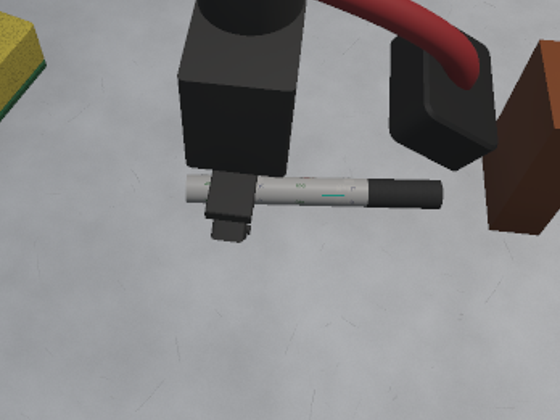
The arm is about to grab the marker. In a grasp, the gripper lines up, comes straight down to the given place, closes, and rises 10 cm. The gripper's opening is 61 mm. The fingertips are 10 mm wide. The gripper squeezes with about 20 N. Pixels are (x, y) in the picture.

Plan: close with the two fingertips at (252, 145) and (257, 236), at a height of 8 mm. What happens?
It's held firmly, and lifts cleanly.
